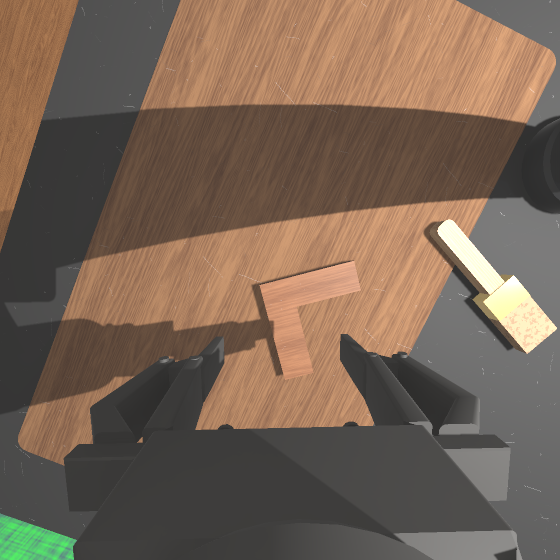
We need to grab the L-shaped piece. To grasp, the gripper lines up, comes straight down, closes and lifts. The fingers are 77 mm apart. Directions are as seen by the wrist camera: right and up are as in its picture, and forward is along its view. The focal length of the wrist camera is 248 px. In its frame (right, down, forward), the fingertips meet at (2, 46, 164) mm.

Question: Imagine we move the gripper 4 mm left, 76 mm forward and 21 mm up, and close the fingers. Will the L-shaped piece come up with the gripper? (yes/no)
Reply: no

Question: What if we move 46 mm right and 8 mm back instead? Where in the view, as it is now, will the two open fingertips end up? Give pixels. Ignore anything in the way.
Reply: (294, 353) and (416, 350)

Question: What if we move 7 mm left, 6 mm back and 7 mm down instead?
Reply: (211, 363) and (331, 360)

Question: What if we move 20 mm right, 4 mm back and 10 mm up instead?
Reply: (253, 335) and (371, 333)

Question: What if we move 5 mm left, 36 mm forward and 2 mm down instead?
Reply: (227, 339) and (323, 337)
